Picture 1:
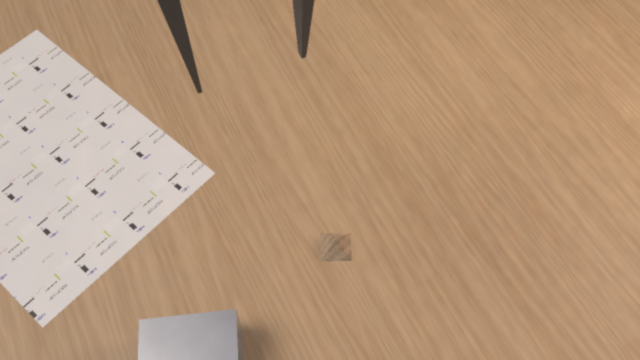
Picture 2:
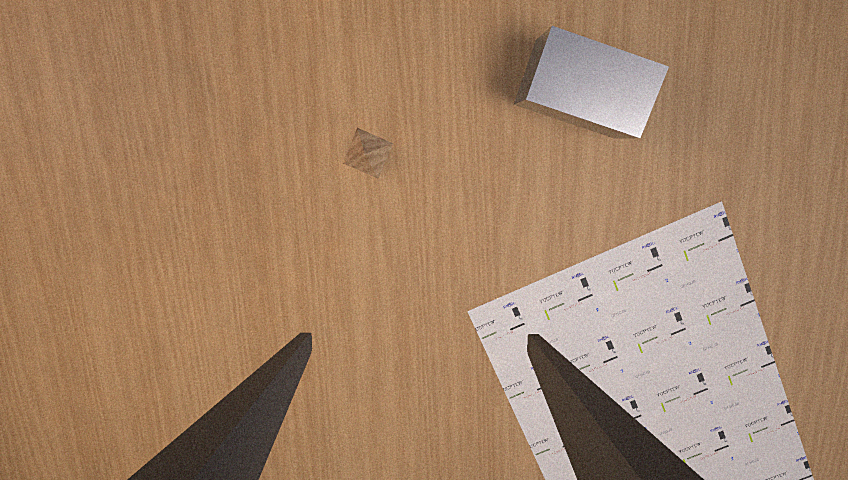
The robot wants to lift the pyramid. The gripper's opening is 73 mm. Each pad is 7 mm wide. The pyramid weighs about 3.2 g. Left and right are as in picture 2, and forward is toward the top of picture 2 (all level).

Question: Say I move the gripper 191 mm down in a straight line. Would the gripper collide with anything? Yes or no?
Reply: No
